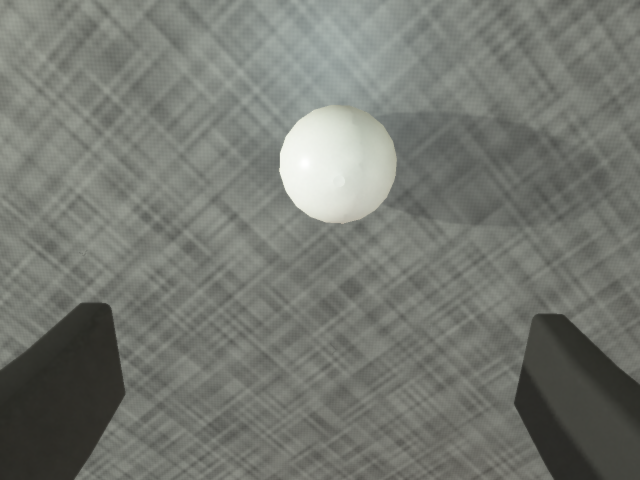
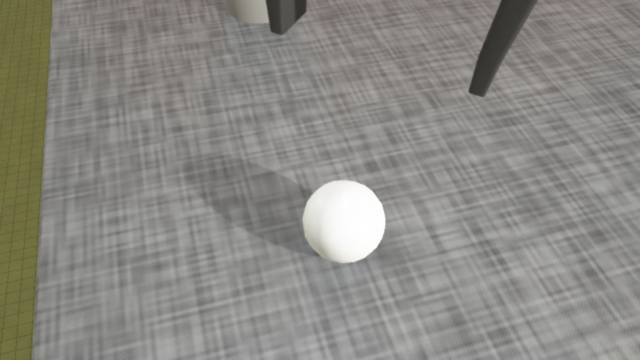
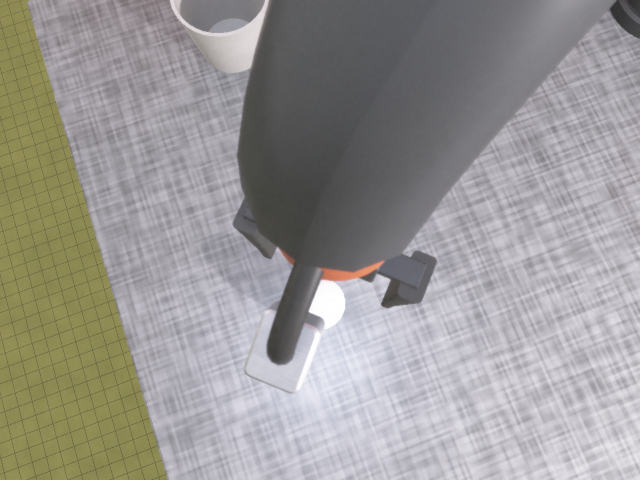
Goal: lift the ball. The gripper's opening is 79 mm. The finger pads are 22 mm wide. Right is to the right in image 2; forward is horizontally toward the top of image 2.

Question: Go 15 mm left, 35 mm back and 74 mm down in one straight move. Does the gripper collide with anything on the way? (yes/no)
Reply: no
